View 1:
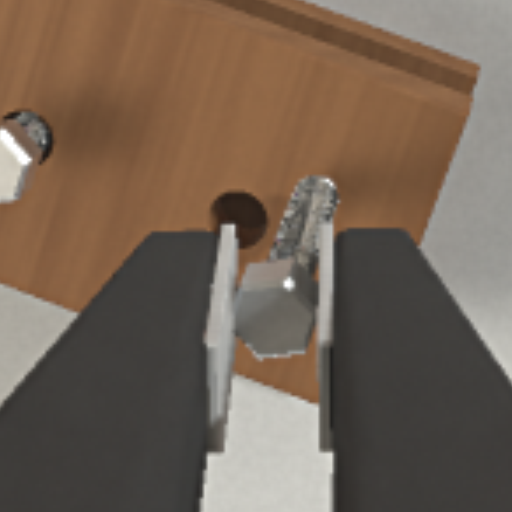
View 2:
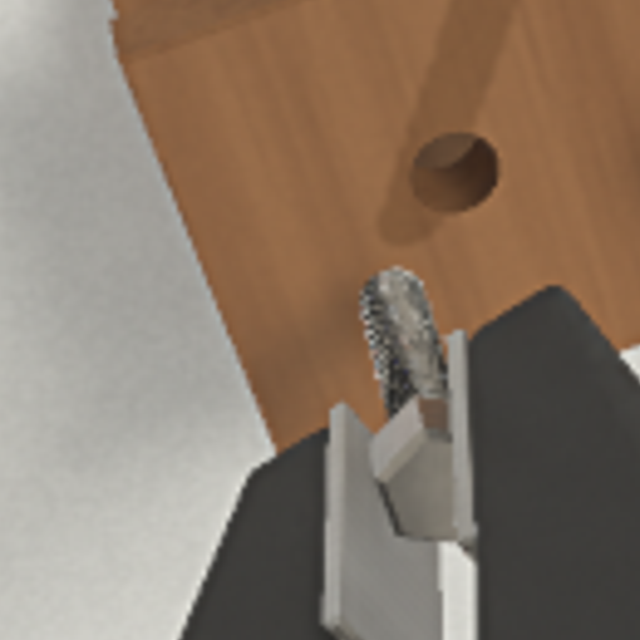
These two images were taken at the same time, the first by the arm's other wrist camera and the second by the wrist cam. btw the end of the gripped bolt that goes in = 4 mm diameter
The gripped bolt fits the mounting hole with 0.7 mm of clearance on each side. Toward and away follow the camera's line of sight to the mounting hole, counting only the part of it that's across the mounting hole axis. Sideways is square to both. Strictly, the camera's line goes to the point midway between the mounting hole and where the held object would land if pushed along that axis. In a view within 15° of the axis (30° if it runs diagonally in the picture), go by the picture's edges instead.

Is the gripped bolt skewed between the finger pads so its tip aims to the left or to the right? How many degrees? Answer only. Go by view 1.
right, 8°

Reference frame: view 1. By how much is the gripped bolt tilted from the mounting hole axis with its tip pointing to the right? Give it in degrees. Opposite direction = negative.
-3

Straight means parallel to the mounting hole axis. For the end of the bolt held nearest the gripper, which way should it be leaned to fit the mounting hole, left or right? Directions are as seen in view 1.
left

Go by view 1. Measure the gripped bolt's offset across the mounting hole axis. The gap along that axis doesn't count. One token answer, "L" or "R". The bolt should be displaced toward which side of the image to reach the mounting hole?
L

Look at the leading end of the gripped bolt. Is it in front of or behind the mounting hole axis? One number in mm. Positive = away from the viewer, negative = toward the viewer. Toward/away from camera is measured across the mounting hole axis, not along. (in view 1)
-6.3

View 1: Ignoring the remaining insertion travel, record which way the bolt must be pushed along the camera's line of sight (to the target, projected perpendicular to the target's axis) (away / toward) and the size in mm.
Away, 6.3 mm

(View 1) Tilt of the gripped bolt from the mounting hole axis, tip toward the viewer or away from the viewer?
toward

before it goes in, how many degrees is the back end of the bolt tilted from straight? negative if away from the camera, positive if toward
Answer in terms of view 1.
-6°
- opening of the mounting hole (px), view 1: (237, 220)
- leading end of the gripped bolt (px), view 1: (316, 195)
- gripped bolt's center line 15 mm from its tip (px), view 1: (288, 274)
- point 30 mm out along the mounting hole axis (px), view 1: (156, 351)
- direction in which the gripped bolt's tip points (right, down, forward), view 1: [0.14, -0.31, 0.94]
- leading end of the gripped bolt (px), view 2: (392, 297)
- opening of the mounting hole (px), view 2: (455, 173)
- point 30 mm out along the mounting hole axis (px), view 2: (591, 469)
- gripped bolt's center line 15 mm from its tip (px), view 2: (425, 419)
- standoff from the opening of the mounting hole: 2.0 mm
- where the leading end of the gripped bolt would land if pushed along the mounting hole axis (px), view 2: (386, 280)
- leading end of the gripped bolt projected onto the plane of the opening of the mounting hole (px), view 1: (319, 188)
